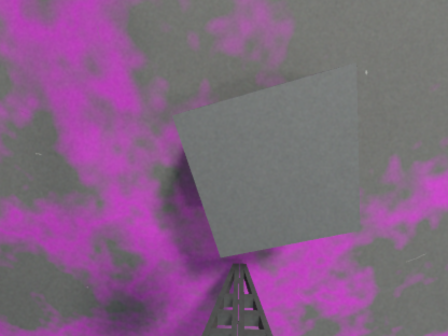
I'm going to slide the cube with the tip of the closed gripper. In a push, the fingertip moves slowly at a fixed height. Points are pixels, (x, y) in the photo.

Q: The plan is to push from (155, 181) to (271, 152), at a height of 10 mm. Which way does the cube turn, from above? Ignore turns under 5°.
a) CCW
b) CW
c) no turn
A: c
